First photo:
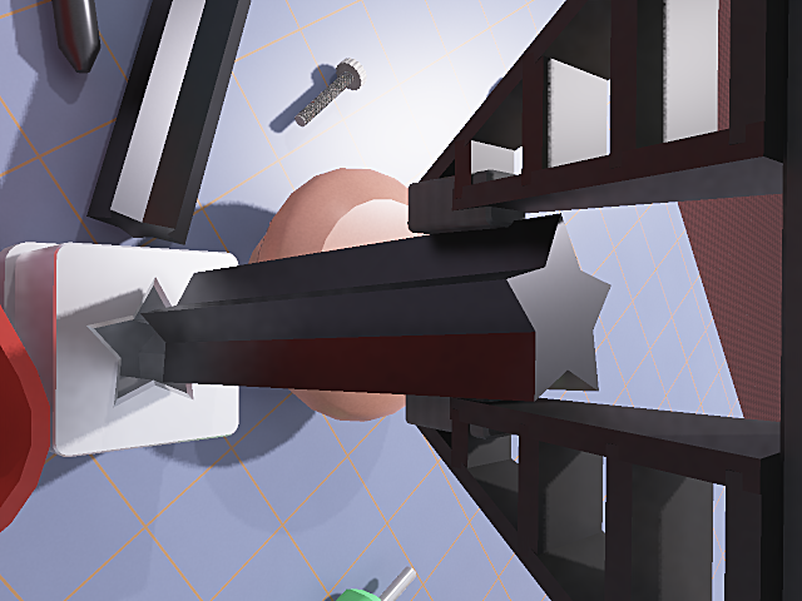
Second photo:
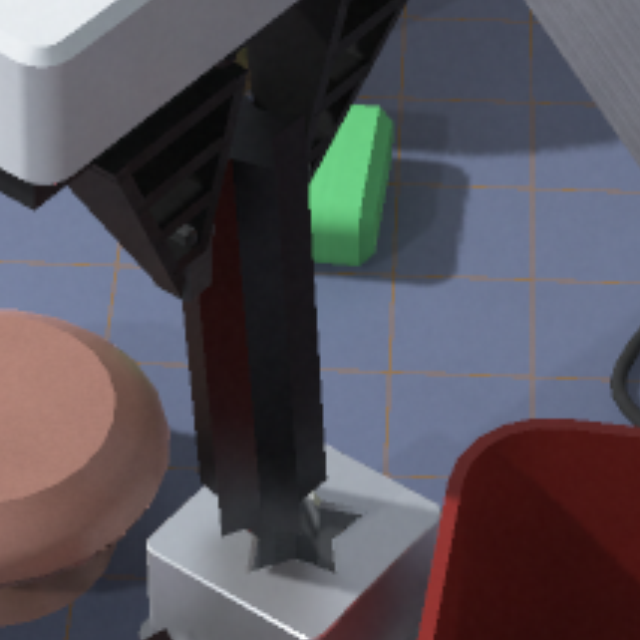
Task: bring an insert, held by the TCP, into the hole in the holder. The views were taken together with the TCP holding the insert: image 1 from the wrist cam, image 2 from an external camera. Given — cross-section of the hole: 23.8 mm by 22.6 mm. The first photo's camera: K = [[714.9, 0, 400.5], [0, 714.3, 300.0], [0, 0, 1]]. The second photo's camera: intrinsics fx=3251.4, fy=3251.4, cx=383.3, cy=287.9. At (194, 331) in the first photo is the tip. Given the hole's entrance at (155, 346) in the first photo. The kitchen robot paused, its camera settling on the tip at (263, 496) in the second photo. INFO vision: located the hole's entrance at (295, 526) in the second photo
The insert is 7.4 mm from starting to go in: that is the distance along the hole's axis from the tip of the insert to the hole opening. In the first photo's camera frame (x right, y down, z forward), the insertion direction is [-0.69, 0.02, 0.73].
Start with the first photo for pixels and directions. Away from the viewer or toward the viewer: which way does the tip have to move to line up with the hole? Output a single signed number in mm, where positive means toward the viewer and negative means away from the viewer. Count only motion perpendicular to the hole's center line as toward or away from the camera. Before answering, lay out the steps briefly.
The first photo: tip at (194, 331), hole at (155, 346)
The second photo: tip at (263, 496), hole at (295, 526)
Let g be the gap along the axis, d the offset away from the first photo's camera, and s the offset downward in the first photo
s ≈ -3.3 mm
In the first photo it looks 7.2 mm out along the axis: 0.42 g + 0.91 d + 0.02 s = 7.2
In the second photo it looks 5.4 mm out along the axis: 0.68 g + 0.48 d + 0.56 s = 5.4
Solving: g = 7.4 mm, d = 4.5 mm
Answer: +4.5

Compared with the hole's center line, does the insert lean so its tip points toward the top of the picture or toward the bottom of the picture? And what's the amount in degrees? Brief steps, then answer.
Tip at (194, 331)
50 mm back along its center line: (362, 323)
If it were straight, that would be at (354, 334)
The difference has a component of 11.8 px toward the top of the picture
At about 6.64 px/mm, that's 11.8 / 6.64 = 1.8 mm
Its tail end leans asin(1.8 / 50) = 2° that way, so its tip points toward the bottom of the picture
Answer: 2 deg down

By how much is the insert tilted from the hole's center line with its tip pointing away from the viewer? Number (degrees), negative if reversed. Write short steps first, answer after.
If it were straight, the insert would be seen about 27° from end-on
It's seen about 29° from end-on
Its tail end leans 29 - 27 = 2° away from the viewer, so its tip points toward the viewer
Answer: -2
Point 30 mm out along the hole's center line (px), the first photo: (231, 350)
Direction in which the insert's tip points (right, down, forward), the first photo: [-0.71, 0.06, 0.70]
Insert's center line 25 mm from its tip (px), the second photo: (254, 396)
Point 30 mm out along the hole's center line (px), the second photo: (294, 407)
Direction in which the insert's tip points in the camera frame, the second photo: [0.03, 0.73, 0.69]
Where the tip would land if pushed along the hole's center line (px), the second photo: (263, 524)
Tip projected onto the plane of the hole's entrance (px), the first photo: (177, 331)

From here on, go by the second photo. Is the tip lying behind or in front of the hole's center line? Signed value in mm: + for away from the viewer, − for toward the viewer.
+0.6
